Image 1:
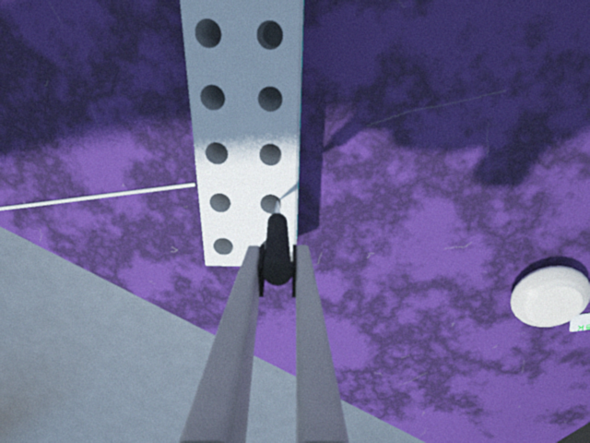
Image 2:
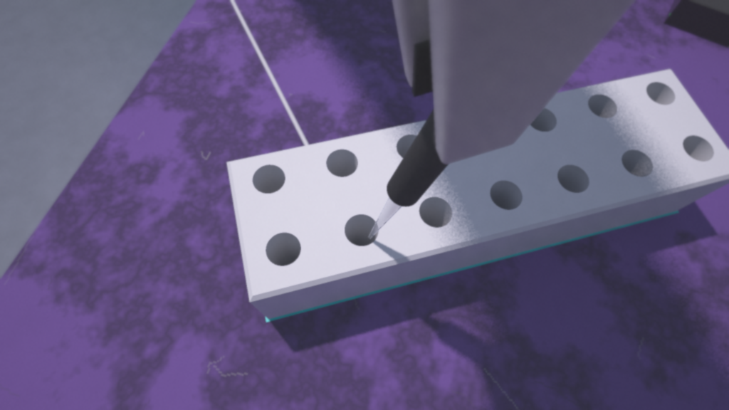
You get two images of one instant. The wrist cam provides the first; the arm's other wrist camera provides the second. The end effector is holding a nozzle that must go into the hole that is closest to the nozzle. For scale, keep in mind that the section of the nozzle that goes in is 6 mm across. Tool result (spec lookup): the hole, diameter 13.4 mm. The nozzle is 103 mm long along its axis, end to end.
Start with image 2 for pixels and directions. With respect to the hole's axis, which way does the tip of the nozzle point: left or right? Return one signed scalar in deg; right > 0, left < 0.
-10.0
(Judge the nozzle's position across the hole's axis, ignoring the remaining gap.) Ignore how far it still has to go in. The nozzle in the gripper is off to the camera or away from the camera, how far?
To the camera, 2.9 mm.
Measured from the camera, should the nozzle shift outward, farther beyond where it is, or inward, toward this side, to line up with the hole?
Outward
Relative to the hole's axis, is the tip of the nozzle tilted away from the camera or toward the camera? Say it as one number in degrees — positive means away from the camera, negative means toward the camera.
-1.6
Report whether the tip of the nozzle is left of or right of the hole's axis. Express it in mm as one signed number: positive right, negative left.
3.6
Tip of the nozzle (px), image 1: [277, 201]
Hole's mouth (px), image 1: [270, 204]
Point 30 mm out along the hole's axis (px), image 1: [267, 226]
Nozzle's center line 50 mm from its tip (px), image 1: [277, 227]
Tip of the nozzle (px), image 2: [369, 237]
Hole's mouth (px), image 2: [361, 230]
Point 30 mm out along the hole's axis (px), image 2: [365, 198]
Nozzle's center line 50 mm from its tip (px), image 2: [411, 179]
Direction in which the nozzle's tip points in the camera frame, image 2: [-0.21, 0.40, 0.89]
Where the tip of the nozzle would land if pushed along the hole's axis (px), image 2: [369, 238]
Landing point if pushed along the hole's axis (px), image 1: [277, 201]
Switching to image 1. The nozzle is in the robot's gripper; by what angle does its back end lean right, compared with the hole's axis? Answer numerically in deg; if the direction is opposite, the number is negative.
1.4
